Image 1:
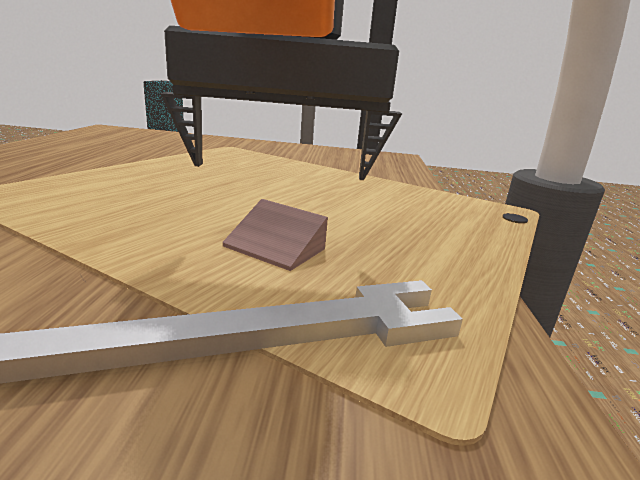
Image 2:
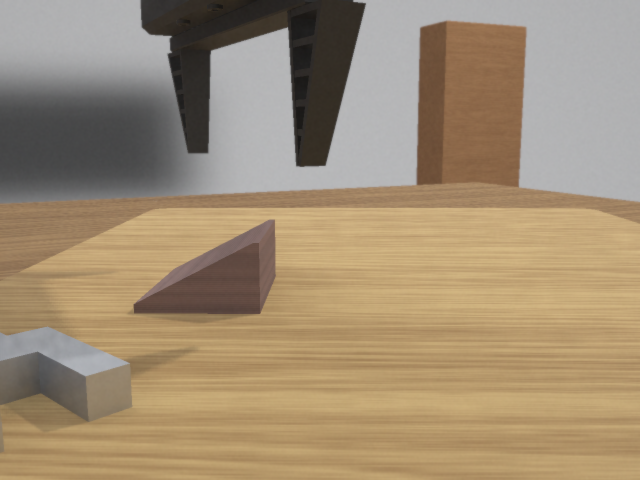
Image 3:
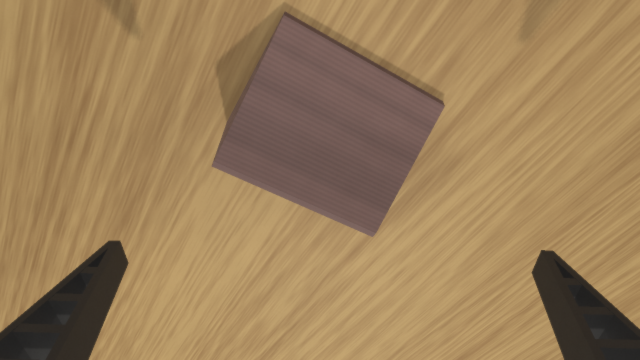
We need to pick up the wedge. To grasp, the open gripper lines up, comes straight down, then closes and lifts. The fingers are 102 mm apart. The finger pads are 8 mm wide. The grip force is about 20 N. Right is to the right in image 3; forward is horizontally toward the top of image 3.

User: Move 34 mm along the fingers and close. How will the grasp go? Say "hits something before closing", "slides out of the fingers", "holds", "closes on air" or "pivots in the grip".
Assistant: slides out of the fingers
